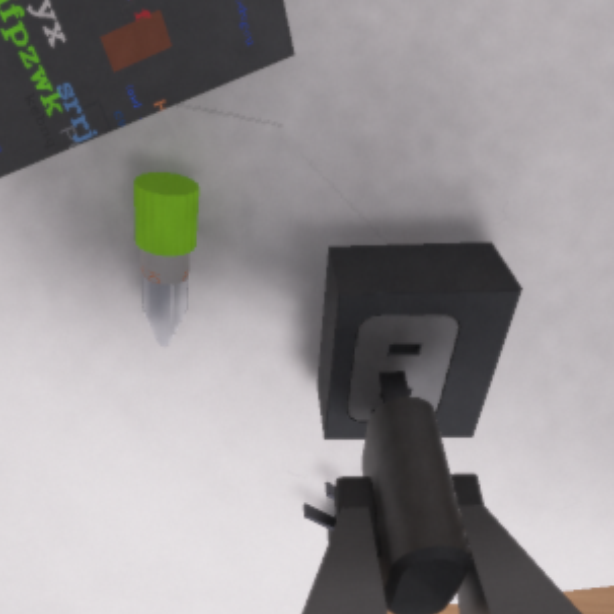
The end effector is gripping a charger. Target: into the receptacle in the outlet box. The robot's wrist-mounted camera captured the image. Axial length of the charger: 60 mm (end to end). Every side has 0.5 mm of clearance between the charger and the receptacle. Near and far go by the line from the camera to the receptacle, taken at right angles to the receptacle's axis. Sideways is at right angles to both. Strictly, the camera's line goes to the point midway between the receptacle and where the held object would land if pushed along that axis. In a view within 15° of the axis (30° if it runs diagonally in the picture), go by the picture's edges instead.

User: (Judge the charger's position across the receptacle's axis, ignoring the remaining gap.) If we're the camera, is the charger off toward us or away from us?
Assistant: away from us
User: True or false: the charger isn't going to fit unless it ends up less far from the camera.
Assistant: True
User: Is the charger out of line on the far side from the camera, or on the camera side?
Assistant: On the far side from the camera, 3.9 mm.
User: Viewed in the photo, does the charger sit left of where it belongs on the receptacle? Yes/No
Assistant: Yes
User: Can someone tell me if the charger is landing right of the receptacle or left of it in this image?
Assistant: It's landing left of it.
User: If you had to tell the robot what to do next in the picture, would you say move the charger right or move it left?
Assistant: I'd say move it right.
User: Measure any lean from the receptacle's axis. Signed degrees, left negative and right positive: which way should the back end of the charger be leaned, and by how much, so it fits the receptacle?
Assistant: +3°
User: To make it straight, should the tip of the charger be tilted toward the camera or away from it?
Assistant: The tip should be tilted 7° away from the camera.
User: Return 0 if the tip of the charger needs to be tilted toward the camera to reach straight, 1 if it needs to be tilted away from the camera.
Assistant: 1
